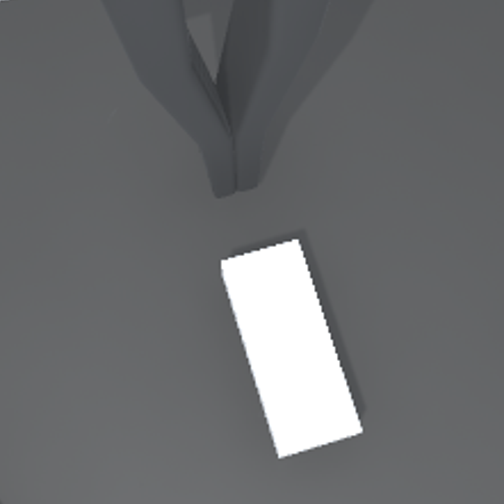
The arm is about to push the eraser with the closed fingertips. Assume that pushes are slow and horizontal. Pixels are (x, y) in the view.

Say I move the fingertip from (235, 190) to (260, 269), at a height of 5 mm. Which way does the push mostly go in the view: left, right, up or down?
down

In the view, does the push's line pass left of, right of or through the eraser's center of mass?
Through it

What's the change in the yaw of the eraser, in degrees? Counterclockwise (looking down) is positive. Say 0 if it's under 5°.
0
